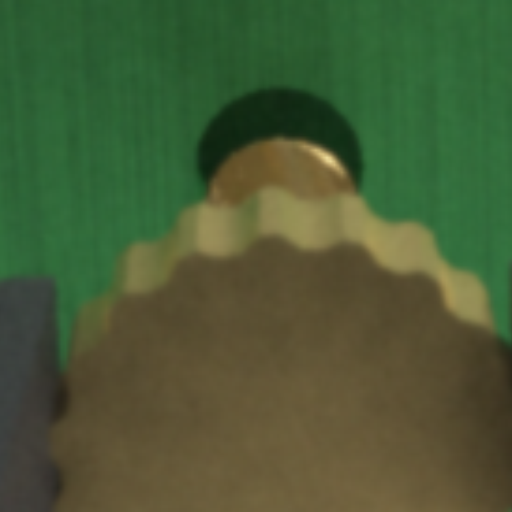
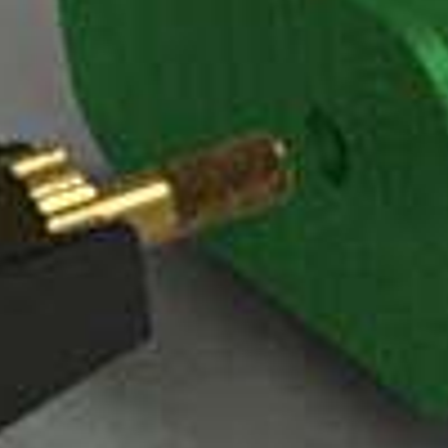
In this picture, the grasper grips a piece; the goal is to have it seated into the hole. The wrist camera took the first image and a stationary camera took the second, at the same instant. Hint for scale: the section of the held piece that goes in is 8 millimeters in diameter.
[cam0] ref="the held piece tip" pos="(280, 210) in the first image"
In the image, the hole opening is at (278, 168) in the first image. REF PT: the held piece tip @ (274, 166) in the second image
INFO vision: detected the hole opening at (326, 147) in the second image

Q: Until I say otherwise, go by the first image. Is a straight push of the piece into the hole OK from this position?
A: Yes. It's lined up and straight, so guide it straight in.
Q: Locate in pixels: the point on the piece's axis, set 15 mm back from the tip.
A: (284, 325)
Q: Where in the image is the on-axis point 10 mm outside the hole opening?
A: (282, 234)
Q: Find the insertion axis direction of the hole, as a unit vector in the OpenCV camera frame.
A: [-0.01, -0.20, 0.98]
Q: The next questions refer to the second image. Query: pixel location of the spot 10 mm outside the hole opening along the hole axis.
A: (245, 175)
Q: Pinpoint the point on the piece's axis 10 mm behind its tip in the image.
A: (191, 194)
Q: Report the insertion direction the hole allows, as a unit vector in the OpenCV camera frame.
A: [0.79, -0.32, 0.52]
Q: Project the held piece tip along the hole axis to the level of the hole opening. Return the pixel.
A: (326, 147)
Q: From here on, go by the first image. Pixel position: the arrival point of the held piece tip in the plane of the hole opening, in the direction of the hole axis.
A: (278, 168)
